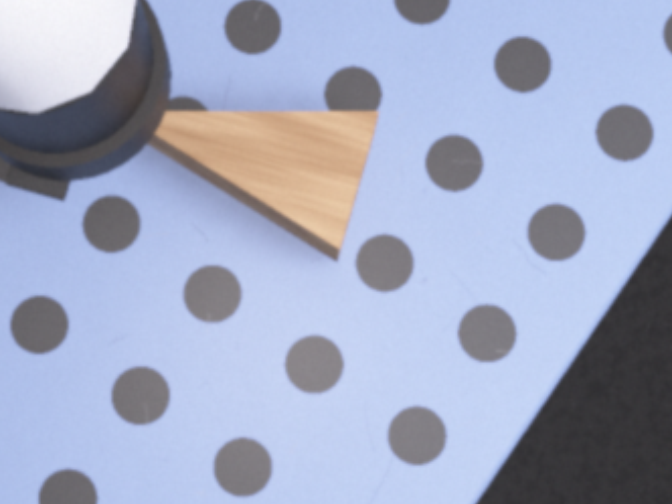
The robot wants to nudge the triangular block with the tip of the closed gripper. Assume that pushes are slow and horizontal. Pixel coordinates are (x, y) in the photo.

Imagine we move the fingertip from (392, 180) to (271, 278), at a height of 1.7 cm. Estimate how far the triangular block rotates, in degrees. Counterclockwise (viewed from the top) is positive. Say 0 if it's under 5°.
-27
